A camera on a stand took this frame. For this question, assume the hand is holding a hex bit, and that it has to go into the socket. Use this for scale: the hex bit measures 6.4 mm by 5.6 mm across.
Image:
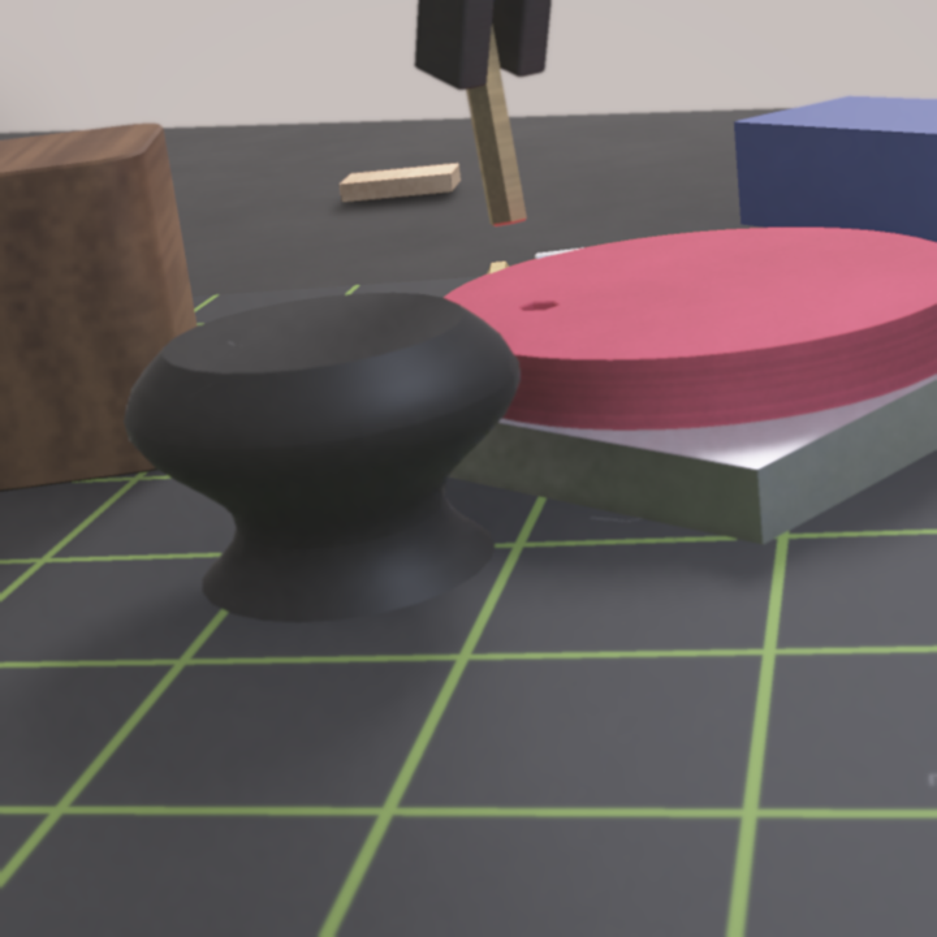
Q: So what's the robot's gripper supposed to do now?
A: Tilt the hex bit's back end 4 deg right and 6 deg towards the camera, pivoting on its tip. Twist it 6 deg counterclockwise, as seen from its back end. Move the hex bit 3.4 mm right and 1.7 mm away from the camera. Then slide it straight in.
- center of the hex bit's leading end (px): (508, 223)
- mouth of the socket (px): (538, 305)
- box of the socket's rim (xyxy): [520, 301, 557, 310]
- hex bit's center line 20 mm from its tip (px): (486, 98)
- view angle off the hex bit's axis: 86 deg
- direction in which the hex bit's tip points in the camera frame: [0.18, 0.96, 0.20]
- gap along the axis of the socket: 14.5 mm
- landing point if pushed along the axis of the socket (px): (518, 310)
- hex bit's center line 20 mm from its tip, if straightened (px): (494, 98)
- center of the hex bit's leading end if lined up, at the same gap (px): (529, 218)
